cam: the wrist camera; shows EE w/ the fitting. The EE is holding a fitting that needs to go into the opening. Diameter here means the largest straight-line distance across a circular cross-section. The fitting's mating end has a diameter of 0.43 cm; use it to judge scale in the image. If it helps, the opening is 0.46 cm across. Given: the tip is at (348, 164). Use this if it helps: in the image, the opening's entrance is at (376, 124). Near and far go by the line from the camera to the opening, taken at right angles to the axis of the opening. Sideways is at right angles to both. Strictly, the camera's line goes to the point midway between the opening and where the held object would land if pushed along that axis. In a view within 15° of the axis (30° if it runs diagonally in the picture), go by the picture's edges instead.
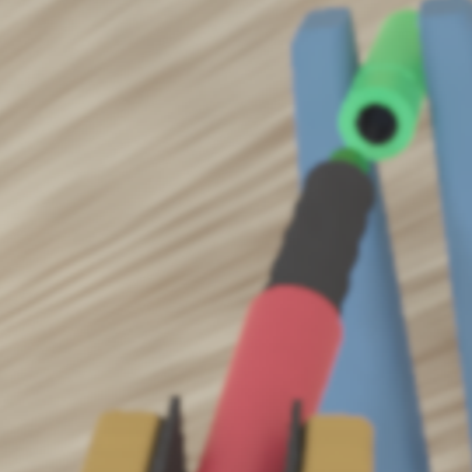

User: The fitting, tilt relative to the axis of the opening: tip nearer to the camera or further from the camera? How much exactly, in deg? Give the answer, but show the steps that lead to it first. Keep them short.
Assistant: Tip at (348, 164)
30 mm back along its center line: (287, 346)
If it were straight, that would be at (288, 308)
The difference has a component of 36.8 px further from the camera
At about 10.32 px/mm, that's 36.8 / 10.32 = 3.6 mm
Its back end leans asin(3.6 / 30) = 7° that way, so its tip points nearer to the camera
Answer: nearer, 7°
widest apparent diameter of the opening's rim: 43 px
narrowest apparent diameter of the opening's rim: 40 px
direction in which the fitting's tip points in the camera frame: [0.17, -0.66, 0.73]
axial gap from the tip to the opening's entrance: 11.1 mm
